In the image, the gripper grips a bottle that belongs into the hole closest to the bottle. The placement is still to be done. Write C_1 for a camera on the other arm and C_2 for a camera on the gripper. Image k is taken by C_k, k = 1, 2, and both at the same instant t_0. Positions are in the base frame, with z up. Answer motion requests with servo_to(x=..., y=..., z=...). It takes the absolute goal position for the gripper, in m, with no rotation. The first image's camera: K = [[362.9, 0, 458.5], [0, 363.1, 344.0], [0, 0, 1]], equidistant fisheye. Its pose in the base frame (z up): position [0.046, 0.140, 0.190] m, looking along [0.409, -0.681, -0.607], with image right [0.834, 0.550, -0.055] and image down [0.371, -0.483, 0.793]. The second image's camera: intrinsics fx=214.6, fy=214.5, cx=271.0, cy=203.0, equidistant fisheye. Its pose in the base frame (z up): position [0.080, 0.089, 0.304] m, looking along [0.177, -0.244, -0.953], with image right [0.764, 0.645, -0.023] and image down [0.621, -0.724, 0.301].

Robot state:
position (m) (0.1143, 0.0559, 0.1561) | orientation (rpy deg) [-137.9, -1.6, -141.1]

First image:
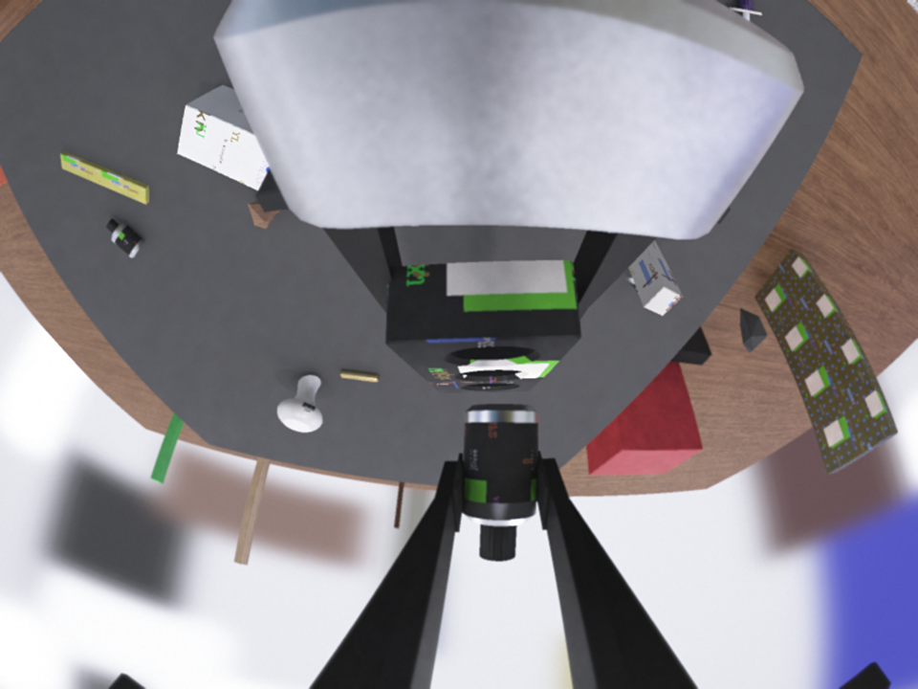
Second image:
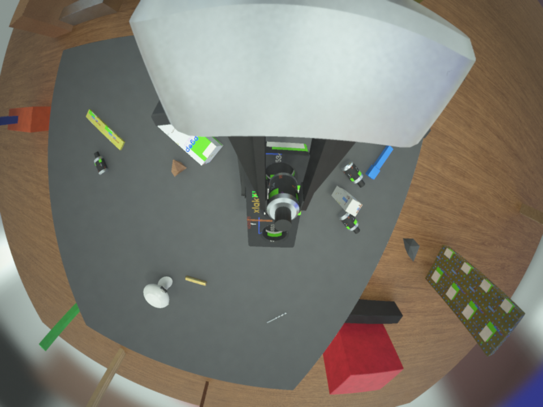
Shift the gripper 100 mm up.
servo_to(x=0.1143, y=0.0559, z=0.2561)

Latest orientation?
[-137.9, -1.6, -141.1]
